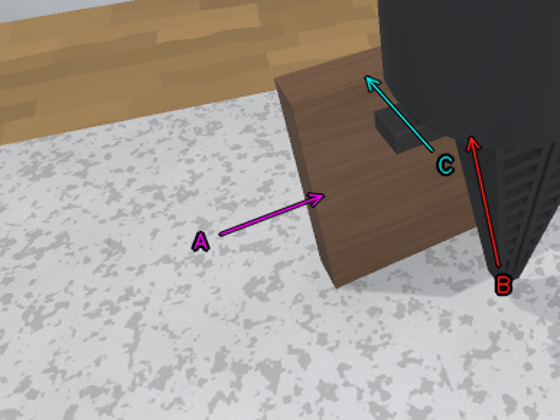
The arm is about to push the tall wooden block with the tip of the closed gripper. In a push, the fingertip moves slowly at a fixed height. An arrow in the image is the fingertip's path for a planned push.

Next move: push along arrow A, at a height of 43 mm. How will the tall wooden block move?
It slides along with almost no turn.
